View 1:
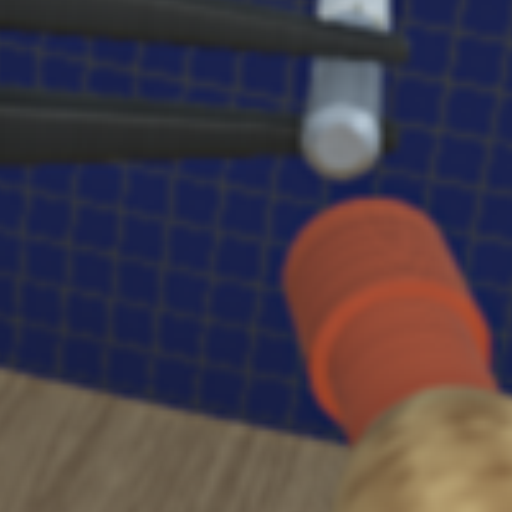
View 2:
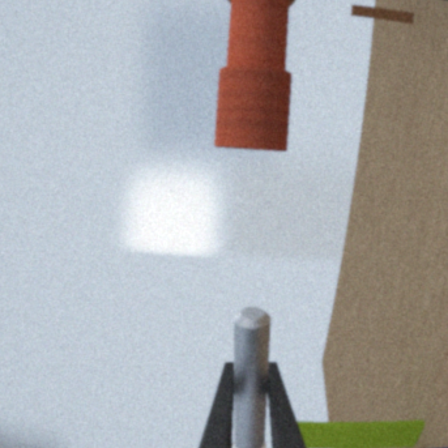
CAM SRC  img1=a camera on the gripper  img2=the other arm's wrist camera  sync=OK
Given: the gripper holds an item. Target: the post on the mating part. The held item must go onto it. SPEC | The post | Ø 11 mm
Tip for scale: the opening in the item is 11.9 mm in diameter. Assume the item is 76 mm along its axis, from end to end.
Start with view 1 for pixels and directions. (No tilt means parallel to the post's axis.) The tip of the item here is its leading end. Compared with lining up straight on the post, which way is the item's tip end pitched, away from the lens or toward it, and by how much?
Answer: Toward the lens, 4°
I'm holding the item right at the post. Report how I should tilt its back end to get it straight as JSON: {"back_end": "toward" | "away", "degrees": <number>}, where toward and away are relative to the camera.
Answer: {"back_end": "toward", "degrees": 4}
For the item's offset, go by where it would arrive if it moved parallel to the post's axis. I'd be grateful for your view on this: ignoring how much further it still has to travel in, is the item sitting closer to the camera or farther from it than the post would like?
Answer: closer
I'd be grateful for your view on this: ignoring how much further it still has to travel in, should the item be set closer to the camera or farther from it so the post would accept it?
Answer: farther
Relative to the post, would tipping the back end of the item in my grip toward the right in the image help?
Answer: No
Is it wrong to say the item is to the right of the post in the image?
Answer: No
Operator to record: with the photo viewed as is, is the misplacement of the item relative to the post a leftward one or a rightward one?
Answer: Rightward
